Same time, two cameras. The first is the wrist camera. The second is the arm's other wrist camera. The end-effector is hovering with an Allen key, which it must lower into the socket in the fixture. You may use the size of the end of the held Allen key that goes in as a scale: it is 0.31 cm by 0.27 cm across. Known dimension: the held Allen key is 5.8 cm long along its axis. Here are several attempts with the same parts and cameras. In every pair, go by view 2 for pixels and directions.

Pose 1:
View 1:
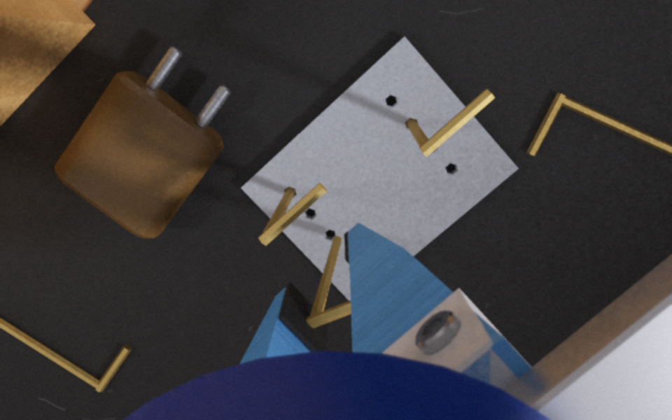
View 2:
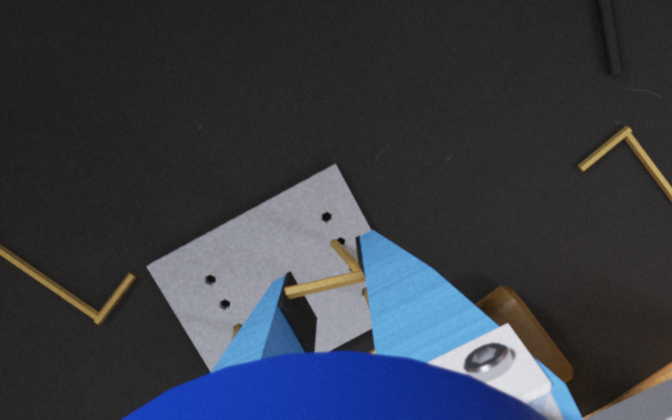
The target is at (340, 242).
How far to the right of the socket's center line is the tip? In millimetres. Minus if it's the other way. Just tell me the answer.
-2.6
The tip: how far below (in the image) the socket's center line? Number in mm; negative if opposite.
-0.9
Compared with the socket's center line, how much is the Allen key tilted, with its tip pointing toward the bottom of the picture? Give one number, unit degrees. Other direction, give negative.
4
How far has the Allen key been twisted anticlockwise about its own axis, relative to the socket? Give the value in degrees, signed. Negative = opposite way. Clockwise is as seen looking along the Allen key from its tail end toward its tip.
-17
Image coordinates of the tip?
(333, 242)
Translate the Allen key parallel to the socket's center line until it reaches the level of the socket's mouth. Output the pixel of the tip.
(333, 240)
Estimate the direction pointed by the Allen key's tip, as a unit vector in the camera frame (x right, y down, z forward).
[-0.13, -0.09, 0.99]

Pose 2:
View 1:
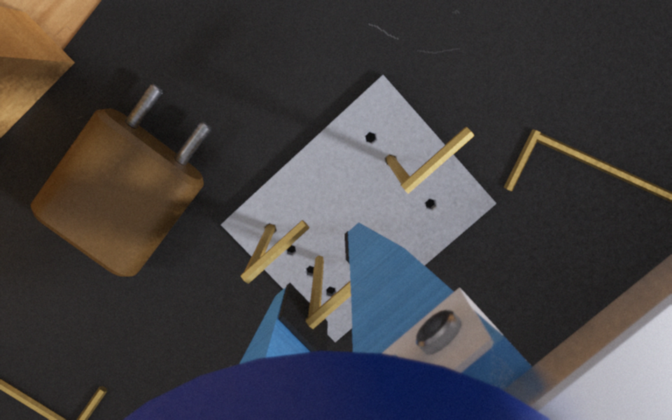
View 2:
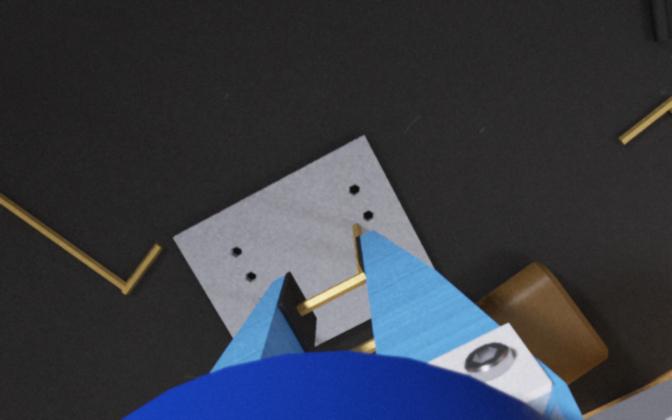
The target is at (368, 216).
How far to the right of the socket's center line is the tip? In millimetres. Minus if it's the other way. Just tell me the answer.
-4.1
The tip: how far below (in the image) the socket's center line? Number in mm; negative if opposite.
3.6
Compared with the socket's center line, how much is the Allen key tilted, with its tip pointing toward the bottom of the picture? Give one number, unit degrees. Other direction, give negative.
0
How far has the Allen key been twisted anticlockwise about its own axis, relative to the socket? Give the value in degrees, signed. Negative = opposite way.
0
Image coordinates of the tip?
(356, 227)
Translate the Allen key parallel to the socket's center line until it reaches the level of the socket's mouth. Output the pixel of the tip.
(356, 226)
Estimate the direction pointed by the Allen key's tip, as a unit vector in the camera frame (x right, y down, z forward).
[0.00, -0.19, 0.98]

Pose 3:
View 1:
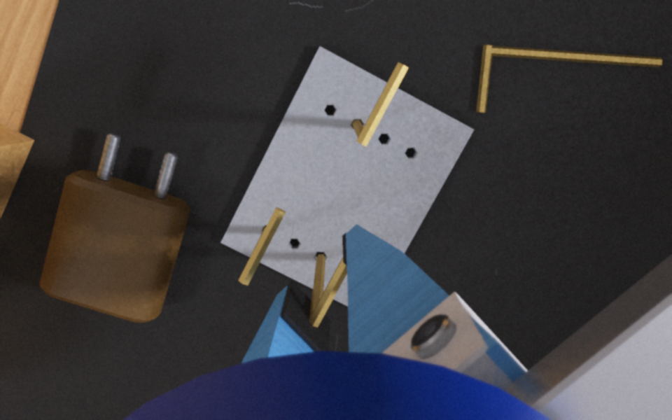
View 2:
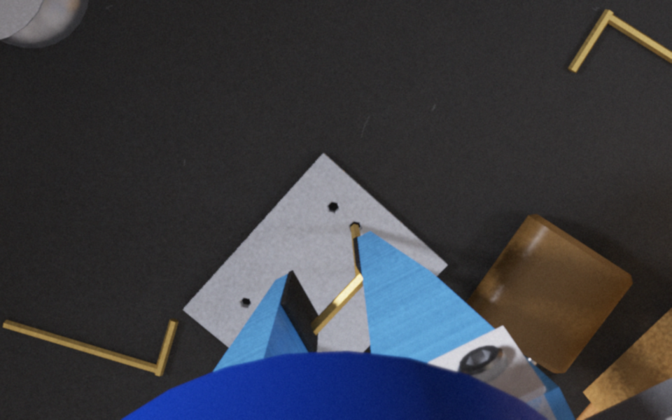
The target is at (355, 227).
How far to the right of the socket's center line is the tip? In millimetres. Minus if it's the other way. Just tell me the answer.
-0.2
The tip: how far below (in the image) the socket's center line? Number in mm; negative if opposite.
0.0
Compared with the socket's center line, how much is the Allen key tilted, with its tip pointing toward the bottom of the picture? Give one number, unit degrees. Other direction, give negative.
0
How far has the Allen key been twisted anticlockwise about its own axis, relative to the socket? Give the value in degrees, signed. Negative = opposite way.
0
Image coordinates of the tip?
(354, 228)
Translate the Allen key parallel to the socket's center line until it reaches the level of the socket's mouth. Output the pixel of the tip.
(354, 227)
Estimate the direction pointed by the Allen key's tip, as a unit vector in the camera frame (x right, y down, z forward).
[0.00, -0.19, 0.98]

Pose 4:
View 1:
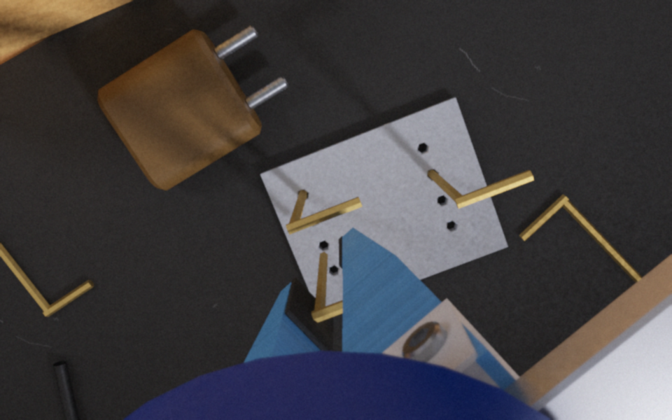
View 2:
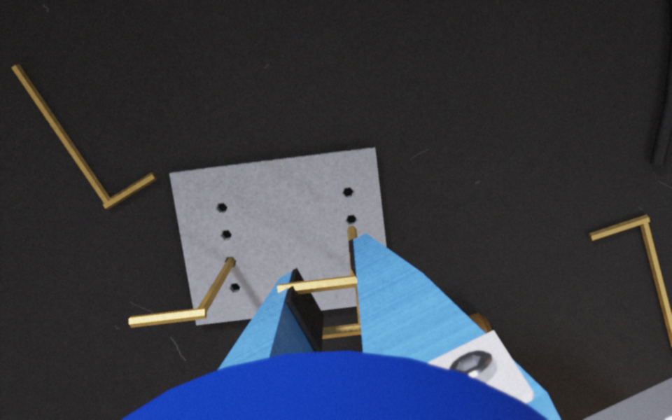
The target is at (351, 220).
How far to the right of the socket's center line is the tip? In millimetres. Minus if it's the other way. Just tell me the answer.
-0.3
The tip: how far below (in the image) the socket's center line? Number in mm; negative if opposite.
0.1
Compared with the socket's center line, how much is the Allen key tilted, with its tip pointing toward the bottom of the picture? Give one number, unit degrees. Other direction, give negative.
0
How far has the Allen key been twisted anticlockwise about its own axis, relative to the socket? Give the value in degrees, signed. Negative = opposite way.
0
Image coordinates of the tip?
(351, 229)
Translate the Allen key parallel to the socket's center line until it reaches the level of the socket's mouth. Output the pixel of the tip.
(350, 220)
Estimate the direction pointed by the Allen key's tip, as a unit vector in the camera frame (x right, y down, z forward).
[0.00, -0.20, 0.98]
